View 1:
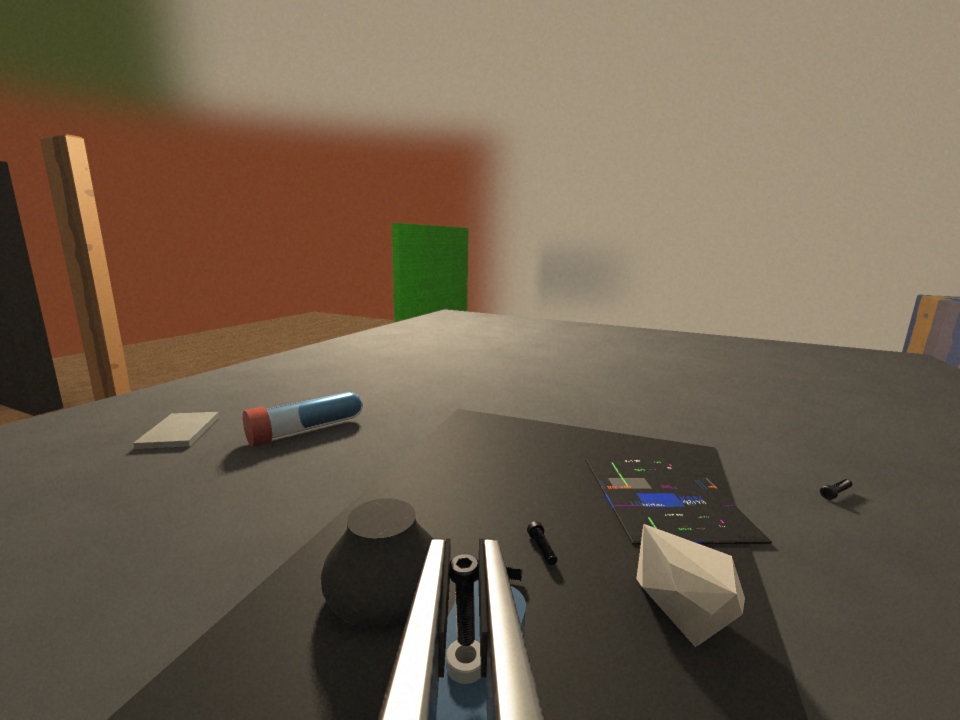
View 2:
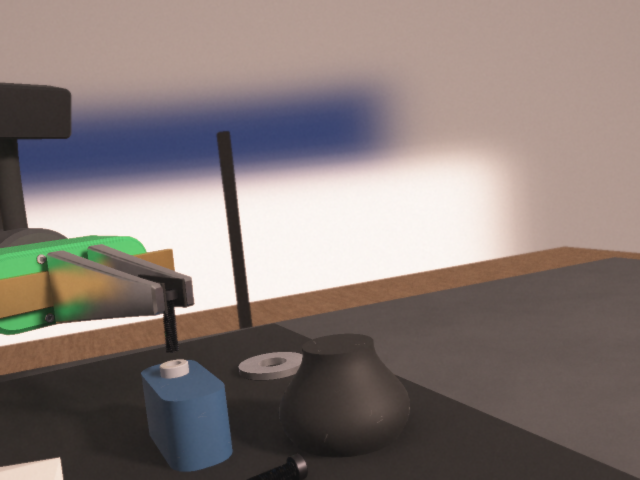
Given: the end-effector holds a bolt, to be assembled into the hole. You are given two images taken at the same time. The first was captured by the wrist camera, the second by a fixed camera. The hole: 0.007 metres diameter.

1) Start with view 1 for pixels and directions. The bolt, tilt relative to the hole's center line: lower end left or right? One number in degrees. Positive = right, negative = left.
+2
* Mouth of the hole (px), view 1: (465, 653)
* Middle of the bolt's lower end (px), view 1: (466, 638)
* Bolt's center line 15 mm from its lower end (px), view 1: (465, 599)
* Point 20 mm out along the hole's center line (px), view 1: (466, 602)
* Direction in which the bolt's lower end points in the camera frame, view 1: [0.01, 0.97, 0.24]
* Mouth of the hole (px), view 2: (173, 363)
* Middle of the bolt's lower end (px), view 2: (172, 351)
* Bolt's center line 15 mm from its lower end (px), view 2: (169, 318)
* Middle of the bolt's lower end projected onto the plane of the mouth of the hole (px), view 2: (174, 363)
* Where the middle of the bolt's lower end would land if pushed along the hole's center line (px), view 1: (465, 653)
